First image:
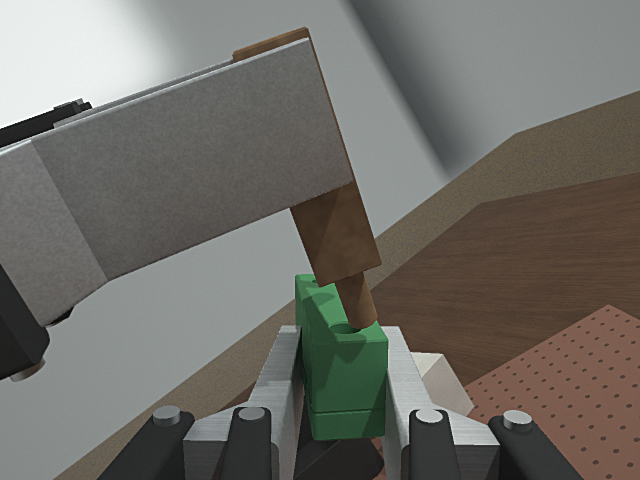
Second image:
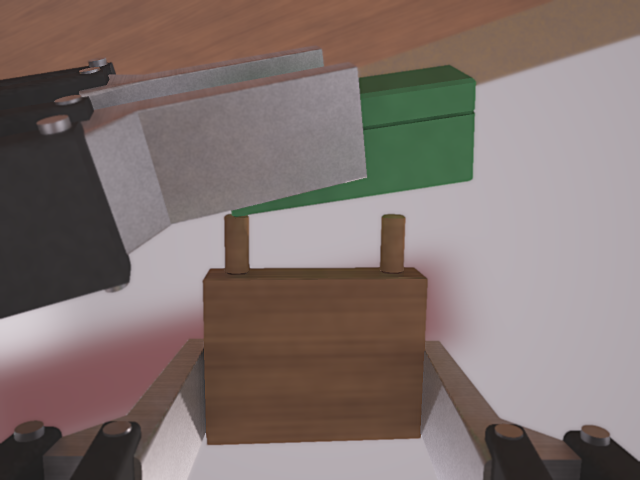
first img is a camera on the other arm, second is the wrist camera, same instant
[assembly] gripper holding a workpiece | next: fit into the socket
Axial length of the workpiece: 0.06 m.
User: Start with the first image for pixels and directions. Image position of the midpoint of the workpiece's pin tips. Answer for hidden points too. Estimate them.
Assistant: (345, 282)
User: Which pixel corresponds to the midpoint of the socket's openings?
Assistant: (333, 300)
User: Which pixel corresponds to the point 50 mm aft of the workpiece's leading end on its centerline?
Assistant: (277, 88)
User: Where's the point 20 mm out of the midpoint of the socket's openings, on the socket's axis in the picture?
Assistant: (333, 228)
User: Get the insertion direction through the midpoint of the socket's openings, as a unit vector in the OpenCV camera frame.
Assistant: [0.01, 0.98, 0.20]
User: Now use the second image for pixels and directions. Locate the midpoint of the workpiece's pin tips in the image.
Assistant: (315, 214)
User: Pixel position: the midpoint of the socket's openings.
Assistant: (348, 185)
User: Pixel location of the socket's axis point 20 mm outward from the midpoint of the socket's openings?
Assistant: (355, 254)
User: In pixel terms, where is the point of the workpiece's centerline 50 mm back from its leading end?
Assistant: (314, 396)
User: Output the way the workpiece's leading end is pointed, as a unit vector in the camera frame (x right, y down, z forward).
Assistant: [0.01, -0.99, -0.16]
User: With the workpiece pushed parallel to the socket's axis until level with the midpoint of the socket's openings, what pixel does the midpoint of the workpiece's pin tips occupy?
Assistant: (312, 187)
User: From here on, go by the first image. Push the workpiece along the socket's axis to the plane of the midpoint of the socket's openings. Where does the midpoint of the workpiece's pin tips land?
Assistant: (345, 311)
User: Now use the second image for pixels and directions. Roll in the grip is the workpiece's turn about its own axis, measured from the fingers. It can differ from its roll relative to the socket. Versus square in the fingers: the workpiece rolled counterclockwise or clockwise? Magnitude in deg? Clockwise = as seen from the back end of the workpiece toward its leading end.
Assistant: clockwise, 4 deg
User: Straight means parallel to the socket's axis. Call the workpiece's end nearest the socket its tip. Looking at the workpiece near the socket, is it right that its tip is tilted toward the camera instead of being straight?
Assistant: No
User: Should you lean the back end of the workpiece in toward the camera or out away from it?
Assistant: away
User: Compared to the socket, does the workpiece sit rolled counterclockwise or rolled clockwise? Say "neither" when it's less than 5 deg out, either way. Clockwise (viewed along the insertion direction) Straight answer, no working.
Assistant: neither
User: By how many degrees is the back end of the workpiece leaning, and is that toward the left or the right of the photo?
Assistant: 7°, toward the left.
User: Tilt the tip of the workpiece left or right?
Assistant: Left
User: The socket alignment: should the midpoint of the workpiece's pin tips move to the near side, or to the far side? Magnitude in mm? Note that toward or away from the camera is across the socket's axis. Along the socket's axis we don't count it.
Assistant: near side, 1 mm
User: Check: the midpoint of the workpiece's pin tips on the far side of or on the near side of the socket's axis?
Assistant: far side
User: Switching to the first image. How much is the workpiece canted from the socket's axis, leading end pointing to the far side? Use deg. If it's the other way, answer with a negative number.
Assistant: +12
